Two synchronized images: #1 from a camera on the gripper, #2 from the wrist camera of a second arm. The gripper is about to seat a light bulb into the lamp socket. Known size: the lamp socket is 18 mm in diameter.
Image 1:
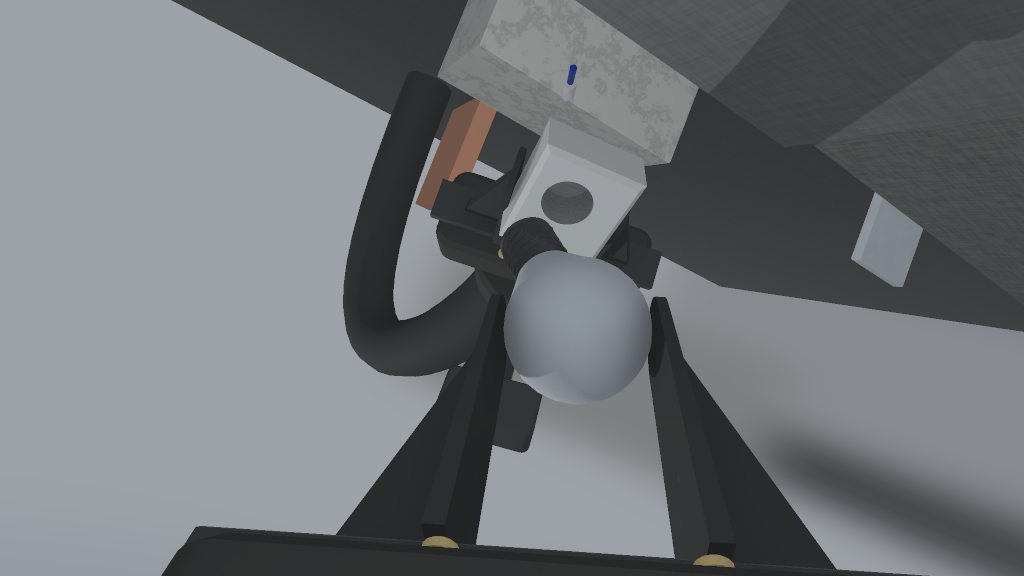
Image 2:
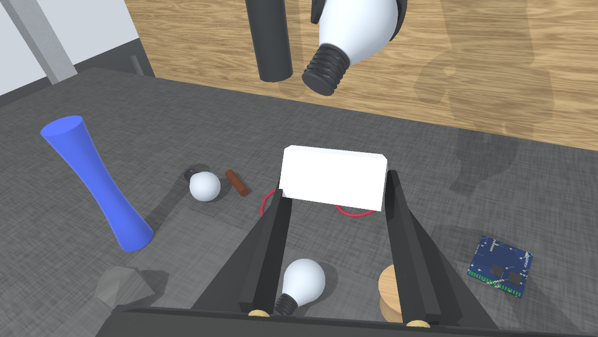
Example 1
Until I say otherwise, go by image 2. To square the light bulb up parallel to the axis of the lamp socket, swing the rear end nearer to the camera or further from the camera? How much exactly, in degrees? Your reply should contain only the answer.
nearer, 6°
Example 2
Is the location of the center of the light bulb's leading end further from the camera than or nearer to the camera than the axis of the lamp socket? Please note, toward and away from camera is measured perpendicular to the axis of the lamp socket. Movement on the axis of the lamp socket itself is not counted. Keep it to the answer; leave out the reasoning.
further
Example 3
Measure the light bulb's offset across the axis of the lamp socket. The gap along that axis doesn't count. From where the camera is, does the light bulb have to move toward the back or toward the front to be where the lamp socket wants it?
front
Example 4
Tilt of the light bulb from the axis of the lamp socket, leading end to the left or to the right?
left
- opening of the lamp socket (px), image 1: [567, 203]
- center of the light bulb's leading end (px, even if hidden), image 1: [526, 239]
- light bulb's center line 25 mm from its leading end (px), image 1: [557, 294]
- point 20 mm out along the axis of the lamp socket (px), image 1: [565, 240]
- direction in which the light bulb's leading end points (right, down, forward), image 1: [-0.31, -0.64, 0.70]
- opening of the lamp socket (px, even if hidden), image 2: [337, 156]
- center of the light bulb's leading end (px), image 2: [316, 85]
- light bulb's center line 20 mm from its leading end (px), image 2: [338, 50]
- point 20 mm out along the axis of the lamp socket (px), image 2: [343, 110]
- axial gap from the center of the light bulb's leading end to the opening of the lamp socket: 31.6 mm
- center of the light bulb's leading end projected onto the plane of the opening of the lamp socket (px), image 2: [307, 154]
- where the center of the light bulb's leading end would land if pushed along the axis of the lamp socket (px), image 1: [533, 180]
